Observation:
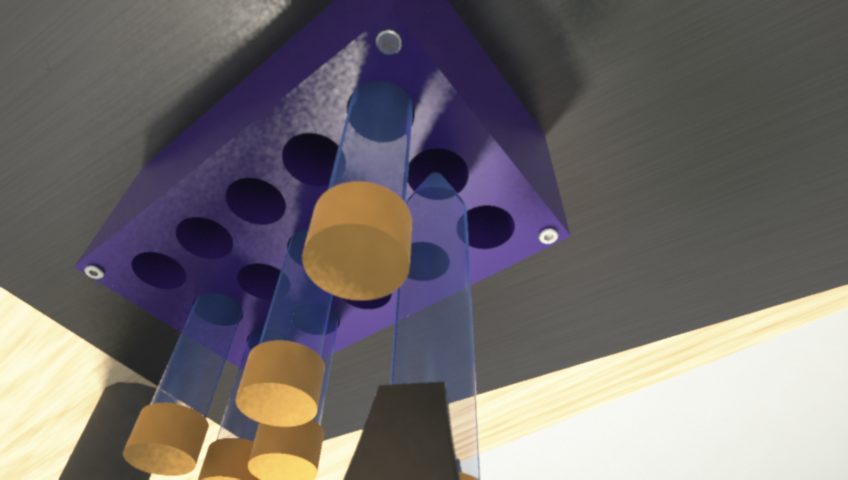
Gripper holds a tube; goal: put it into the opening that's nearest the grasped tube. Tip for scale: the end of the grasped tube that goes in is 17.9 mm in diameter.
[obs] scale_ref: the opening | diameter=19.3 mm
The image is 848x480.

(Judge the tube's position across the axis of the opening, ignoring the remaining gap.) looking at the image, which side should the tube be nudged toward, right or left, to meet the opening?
right

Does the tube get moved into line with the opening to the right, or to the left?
right
